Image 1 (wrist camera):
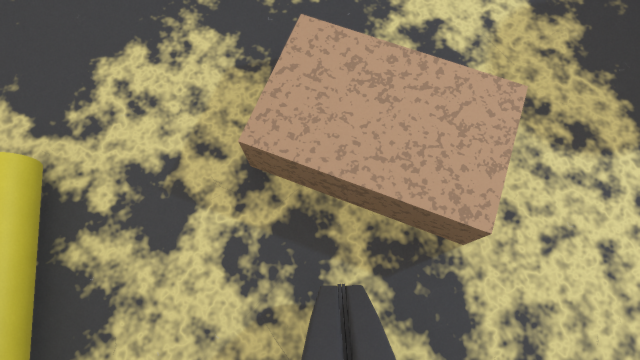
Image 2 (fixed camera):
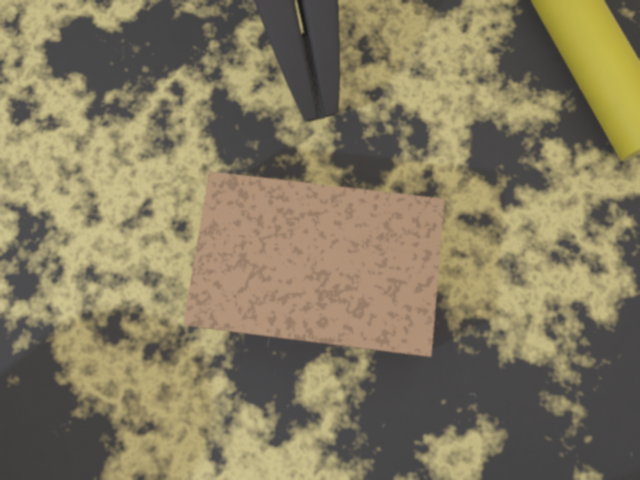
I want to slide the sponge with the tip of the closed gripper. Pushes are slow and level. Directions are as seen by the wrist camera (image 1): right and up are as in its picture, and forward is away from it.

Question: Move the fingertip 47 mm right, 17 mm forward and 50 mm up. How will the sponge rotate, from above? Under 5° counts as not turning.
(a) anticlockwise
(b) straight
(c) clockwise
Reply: a

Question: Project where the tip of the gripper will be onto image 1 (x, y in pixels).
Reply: (442, 171)

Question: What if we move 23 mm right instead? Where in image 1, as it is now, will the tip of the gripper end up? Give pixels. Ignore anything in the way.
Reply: (396, 293)

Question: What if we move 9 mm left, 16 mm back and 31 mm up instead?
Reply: (320, 221)

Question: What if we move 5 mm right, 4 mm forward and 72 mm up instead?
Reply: (351, 118)
